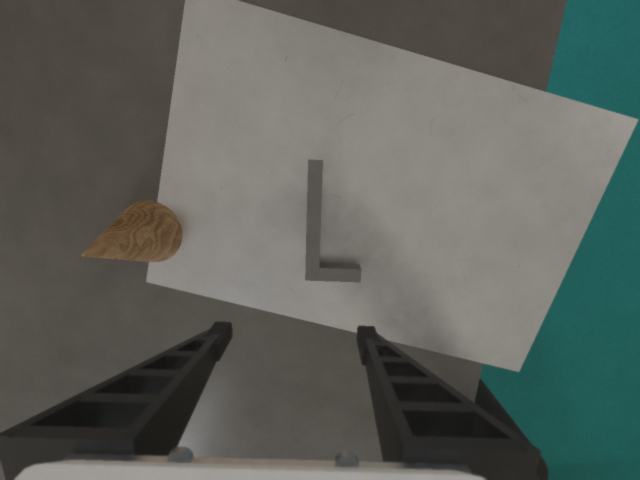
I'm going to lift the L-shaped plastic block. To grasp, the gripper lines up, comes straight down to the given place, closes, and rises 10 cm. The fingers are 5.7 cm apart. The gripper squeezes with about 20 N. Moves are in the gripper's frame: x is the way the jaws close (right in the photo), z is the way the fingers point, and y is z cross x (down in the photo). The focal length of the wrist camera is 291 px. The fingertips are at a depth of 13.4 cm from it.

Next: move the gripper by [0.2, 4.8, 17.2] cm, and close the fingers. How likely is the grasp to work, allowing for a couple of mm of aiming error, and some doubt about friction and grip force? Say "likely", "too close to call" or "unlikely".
unlikely

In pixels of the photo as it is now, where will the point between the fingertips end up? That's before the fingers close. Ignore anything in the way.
[310, 287]

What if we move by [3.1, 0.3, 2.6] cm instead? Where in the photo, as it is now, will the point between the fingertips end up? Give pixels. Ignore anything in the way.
[354, 312]

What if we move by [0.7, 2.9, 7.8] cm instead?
[312, 312]

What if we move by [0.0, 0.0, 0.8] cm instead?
[296, 323]
